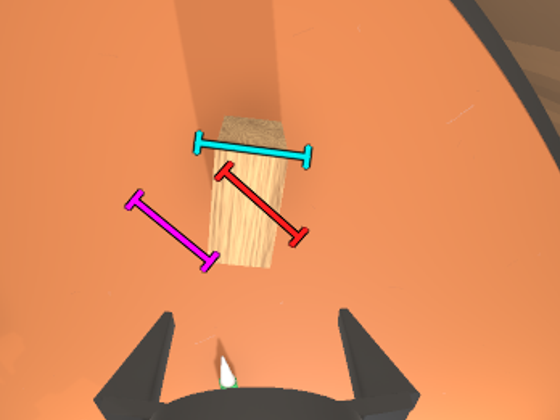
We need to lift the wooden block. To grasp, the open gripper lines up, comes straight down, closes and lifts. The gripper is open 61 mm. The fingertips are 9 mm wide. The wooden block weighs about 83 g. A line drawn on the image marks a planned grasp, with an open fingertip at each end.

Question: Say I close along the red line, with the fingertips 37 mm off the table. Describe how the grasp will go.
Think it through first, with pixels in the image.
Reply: Open fingertips: (224, 171) and (298, 237)
Way in: a finger hits the wooden block at (216, 190).
Answer: A finger hits the wooden block on the way in.
